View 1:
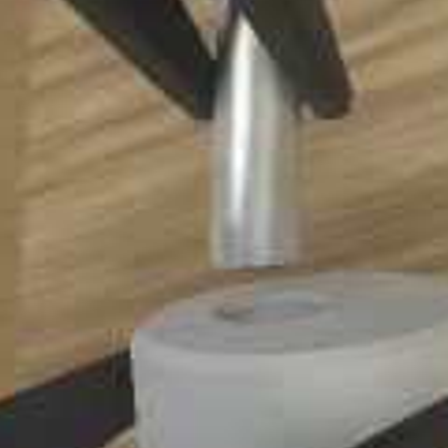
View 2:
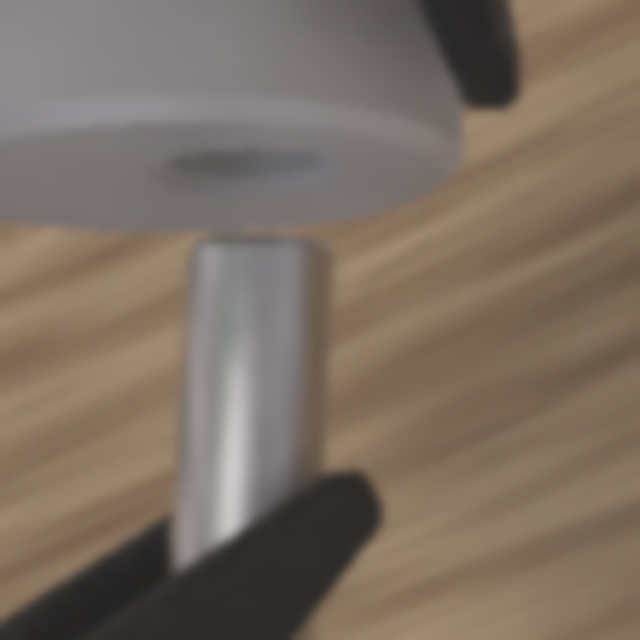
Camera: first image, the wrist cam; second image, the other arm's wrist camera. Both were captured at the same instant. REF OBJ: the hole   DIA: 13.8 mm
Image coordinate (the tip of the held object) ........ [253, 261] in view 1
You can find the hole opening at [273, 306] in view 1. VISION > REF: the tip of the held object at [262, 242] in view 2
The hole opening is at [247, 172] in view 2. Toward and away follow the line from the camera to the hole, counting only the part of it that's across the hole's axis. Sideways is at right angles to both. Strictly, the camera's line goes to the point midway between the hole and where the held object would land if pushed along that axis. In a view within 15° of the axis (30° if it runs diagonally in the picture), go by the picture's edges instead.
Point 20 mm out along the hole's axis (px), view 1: [265, 164]
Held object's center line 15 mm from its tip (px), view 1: [257, 154]
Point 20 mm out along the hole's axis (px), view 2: [249, 408]
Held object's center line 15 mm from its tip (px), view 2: [252, 424]
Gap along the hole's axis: 6.5 mm
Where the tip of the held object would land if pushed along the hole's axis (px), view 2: [262, 167]
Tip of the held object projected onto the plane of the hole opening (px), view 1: [256, 306]
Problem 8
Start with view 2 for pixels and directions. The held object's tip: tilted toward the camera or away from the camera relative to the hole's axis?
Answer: Toward
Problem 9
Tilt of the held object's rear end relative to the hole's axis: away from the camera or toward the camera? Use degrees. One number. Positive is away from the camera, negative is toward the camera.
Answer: 4.6
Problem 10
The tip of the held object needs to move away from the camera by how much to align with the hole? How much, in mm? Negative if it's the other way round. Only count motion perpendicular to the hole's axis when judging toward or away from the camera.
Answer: 2.0
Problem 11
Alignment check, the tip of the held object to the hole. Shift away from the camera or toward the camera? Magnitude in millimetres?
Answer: 2.0 mm away
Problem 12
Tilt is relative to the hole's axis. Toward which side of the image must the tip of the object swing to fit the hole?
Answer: Left
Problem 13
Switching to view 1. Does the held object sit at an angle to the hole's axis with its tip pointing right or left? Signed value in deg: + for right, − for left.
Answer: -5.3
